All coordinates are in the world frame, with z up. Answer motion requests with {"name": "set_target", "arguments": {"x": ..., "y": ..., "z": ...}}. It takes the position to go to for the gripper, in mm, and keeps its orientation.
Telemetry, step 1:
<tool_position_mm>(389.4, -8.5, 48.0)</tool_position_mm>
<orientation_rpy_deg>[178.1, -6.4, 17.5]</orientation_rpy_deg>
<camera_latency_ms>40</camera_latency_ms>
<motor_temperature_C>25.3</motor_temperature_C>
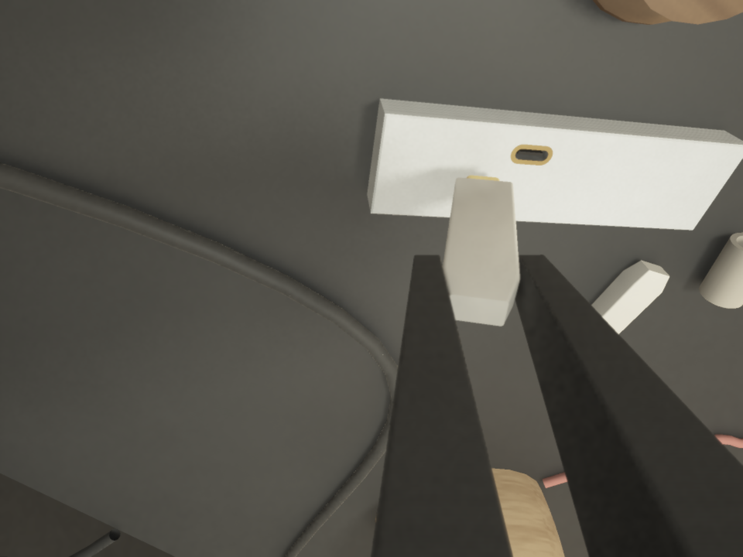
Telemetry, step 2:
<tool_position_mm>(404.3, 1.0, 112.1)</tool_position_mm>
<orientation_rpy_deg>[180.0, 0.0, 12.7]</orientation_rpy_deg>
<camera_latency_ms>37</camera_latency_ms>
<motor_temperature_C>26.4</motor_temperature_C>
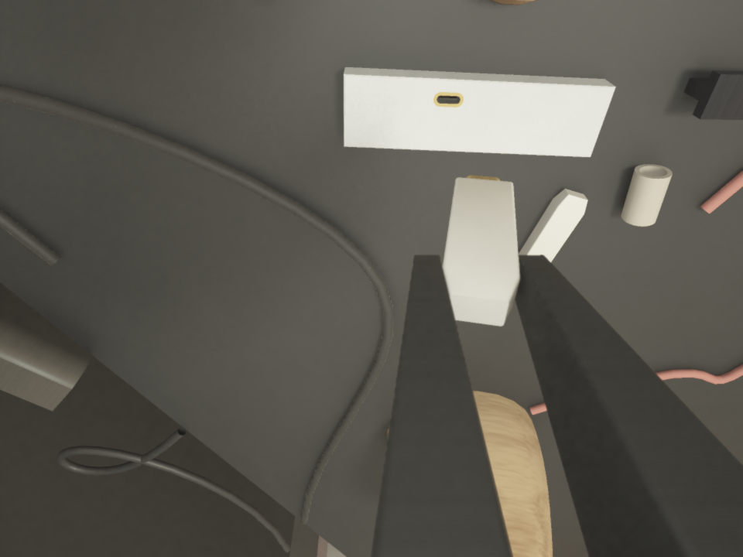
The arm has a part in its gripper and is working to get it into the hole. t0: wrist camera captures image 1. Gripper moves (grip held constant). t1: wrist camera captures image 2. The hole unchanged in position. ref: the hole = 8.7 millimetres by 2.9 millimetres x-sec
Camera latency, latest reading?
37 ms
